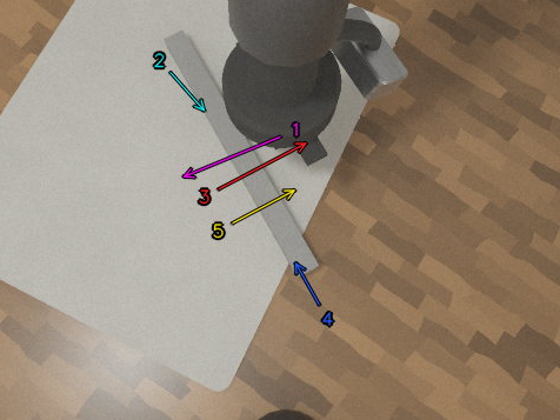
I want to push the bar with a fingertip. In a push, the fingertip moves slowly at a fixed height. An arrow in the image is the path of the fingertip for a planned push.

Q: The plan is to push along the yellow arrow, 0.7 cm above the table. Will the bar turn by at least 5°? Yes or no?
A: Yes
